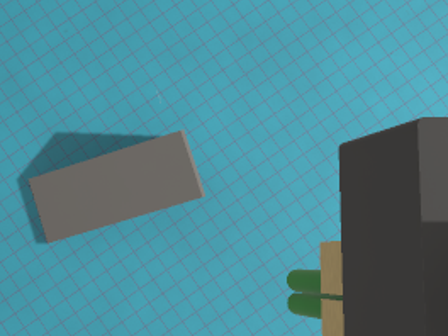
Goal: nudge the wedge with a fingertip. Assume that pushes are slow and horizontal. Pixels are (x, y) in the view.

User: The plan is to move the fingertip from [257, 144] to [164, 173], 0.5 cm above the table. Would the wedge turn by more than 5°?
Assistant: No
